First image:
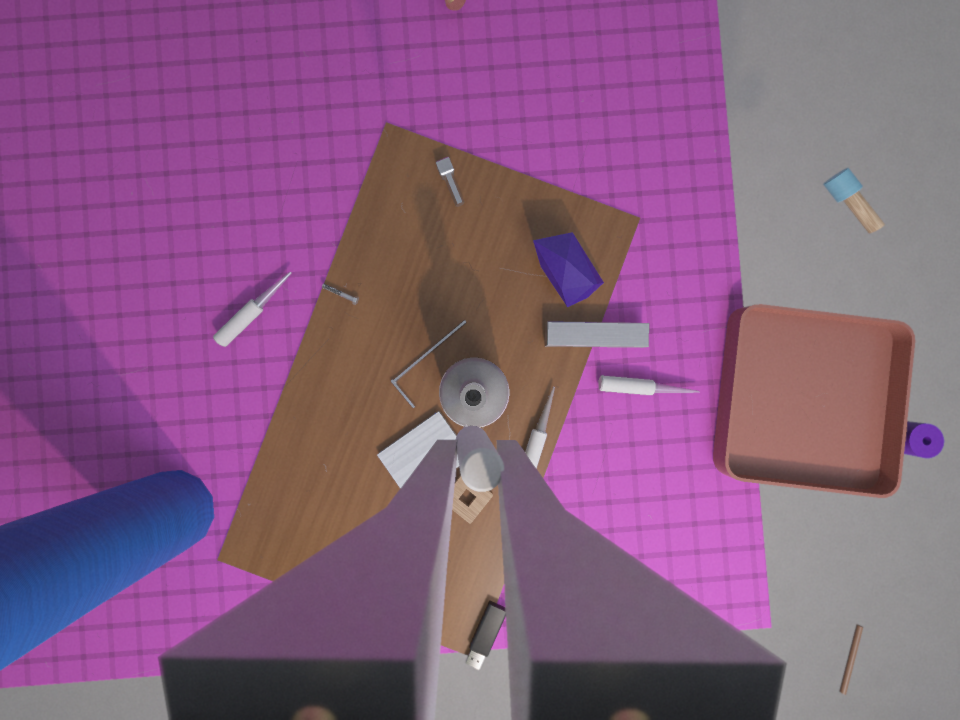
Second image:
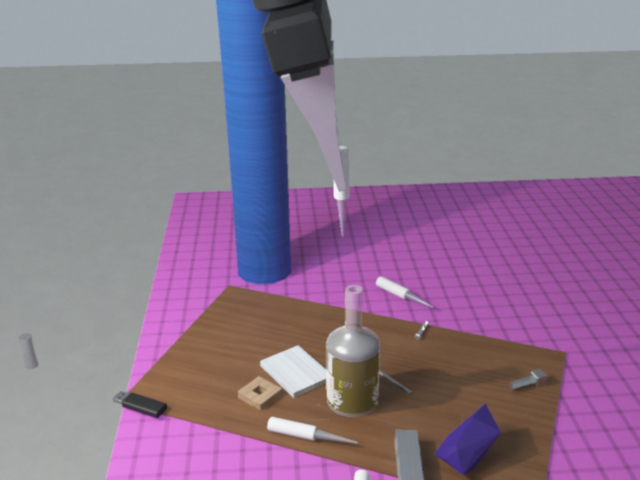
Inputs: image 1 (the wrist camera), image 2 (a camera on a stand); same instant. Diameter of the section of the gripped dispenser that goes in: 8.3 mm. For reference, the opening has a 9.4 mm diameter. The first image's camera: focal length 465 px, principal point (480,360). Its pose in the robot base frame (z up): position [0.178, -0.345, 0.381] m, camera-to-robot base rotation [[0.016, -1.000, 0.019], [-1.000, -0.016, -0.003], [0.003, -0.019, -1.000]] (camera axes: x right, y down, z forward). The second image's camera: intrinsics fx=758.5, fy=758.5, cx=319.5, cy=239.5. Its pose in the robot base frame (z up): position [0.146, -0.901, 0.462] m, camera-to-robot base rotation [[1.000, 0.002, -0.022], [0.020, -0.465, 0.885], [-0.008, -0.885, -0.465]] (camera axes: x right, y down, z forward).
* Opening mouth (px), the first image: (473,397)
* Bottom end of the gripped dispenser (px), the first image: (465,426)
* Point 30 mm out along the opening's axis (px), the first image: (472,401)
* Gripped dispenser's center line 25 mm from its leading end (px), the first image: (469,436)
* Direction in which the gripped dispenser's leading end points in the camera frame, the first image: [-0.09, -0.01, 1.00]
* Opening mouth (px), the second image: (354,289)
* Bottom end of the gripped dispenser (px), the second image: (342,236)
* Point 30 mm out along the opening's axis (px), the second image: (354,258)
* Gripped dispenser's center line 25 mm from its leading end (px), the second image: (342,210)
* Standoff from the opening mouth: 50.2 mm
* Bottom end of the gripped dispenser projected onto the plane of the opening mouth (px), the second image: (342,287)
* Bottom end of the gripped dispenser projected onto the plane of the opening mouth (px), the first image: (468,415)
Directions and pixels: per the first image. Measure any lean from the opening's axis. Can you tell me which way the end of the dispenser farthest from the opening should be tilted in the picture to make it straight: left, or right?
Left
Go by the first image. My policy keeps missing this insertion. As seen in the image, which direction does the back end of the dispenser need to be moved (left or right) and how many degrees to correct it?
Left, 5 degrees
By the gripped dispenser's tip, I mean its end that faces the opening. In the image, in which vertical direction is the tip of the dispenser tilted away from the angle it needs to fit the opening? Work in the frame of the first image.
Up
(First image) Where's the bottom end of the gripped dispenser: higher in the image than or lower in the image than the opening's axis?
Lower
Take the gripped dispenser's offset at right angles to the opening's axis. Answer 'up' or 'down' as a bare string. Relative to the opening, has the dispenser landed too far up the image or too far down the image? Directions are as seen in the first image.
down
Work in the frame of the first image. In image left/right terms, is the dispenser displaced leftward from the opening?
Yes
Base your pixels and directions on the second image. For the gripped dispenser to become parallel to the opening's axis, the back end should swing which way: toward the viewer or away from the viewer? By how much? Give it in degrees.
Away, 5°
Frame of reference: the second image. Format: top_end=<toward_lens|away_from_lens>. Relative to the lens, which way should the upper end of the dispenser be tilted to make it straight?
top_end=away_from_lens
